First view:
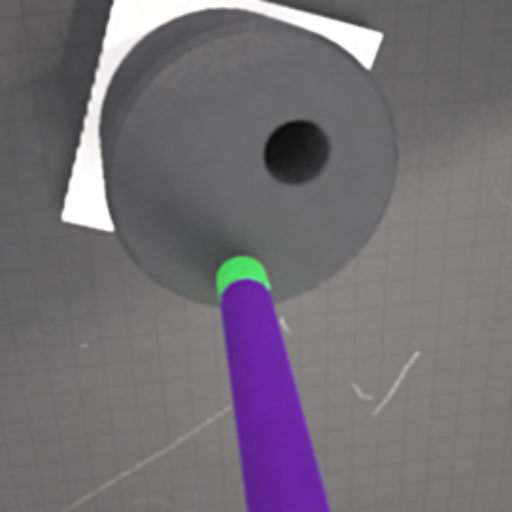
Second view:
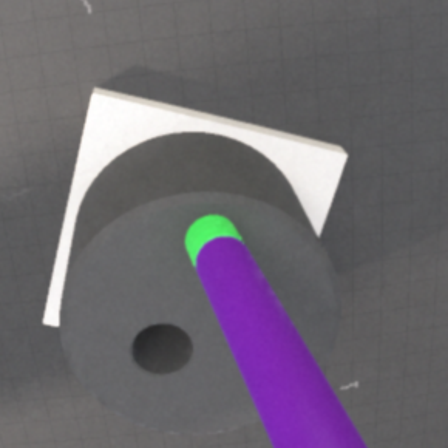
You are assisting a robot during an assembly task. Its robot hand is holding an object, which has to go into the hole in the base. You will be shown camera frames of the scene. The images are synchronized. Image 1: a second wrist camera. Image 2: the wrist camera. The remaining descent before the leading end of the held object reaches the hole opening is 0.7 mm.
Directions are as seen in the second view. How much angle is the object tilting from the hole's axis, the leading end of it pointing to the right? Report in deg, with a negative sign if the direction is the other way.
-7
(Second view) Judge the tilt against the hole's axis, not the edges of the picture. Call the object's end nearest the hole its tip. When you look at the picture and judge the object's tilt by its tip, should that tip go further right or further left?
The tip should go further right.
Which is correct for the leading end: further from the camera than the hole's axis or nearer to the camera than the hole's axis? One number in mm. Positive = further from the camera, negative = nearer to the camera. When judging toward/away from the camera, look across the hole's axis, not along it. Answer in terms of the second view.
-27
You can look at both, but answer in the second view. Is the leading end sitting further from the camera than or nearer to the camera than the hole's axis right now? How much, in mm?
27 mm nearer
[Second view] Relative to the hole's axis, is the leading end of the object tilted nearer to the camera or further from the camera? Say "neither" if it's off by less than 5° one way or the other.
neither
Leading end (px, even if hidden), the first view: (240, 276)
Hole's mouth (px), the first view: (296, 153)
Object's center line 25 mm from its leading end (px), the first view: (252, 334)
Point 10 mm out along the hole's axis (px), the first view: (311, 166)
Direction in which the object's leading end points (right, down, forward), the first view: [0.07, -0.40, 0.91]
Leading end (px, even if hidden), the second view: (210, 237)
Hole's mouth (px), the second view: (162, 350)
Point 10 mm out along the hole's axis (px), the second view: (163, 376)
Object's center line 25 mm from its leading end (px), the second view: (239, 293)
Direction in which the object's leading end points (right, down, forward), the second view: [-0.16, -0.35, 0.92]
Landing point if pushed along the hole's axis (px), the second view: (210, 236)
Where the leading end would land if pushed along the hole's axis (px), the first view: (240, 275)
